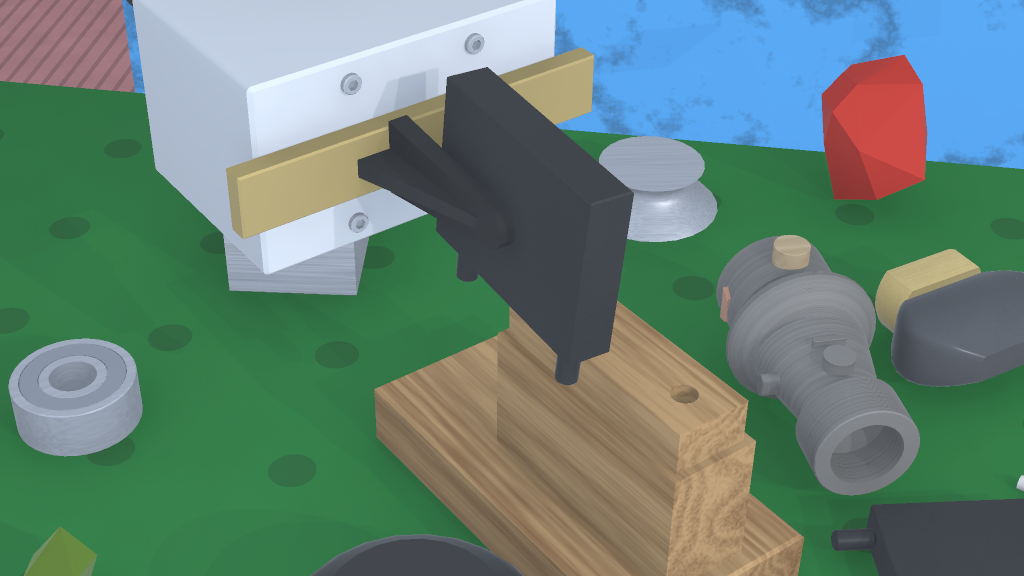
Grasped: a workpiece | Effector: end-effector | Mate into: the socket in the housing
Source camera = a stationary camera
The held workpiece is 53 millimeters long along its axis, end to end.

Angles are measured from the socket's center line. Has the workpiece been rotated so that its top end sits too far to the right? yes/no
yes
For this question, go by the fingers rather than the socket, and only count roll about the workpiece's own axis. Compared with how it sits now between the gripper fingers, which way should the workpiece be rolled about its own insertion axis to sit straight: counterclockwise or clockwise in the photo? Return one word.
counterclockwise
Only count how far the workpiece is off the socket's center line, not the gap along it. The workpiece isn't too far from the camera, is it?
Yes, it is.
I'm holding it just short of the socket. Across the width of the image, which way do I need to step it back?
To the right.
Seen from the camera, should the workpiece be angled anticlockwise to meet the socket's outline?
Yes
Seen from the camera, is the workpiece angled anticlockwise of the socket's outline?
No
